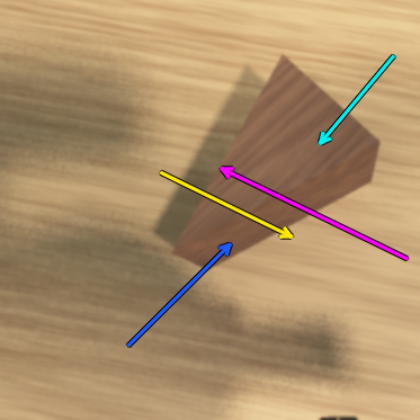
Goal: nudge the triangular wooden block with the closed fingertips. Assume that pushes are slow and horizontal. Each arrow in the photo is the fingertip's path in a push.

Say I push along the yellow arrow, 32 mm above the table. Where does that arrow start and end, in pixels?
From (161, 172) to (291, 236)

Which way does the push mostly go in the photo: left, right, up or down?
right

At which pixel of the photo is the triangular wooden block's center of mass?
(286, 169)

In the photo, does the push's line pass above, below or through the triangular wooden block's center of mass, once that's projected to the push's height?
Below it

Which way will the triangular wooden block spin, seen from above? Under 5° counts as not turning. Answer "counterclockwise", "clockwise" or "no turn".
counterclockwise
